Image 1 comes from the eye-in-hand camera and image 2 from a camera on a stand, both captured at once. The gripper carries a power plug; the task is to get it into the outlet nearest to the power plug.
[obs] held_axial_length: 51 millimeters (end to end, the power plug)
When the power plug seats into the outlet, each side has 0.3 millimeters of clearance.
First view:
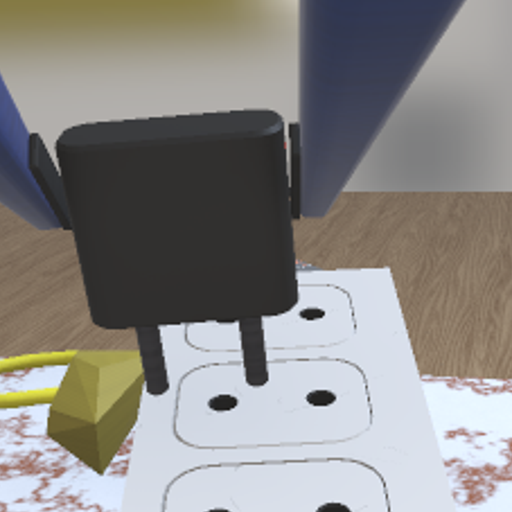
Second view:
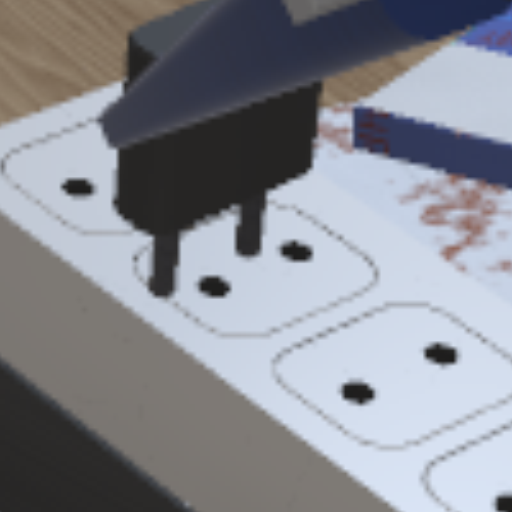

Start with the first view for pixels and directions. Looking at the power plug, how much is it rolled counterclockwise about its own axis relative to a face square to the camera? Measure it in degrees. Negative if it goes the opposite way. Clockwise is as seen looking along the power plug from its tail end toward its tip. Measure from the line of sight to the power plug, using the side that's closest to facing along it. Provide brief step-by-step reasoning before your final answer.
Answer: Across its tip, its midline runs from (147, 391) to (268, 381)
Square to the camera, that would run from (147, 395) to (267, 377)
So it's rolled about 7° clockwise
Answer: -7

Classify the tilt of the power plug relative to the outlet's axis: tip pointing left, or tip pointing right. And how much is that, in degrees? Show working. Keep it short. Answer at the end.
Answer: Tip at (207, 386)
50 mm back along its center line: (170, 131)
If it were straight, that would be at (183, 130)
The difference has a component of 13.0 px left
At about 6.1 px/mm, that's 13.0 / 6.1 = 2.1 mm
Its tail end leans asin(2.1 / 50) = 2° that way, so its tip points right
Answer: right, 2°

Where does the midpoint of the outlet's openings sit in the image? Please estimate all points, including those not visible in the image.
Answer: (272, 400)

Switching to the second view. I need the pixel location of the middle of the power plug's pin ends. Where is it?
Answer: (204, 272)

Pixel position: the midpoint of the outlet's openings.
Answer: (255, 269)

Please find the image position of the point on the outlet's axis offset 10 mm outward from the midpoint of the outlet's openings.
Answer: (262, 219)

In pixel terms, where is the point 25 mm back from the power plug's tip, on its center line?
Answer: (217, 148)

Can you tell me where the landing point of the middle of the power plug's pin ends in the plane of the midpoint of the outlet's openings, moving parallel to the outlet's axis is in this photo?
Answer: (202, 291)

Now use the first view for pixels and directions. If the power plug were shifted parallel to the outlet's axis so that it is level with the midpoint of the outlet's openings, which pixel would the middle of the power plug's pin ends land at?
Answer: (209, 403)
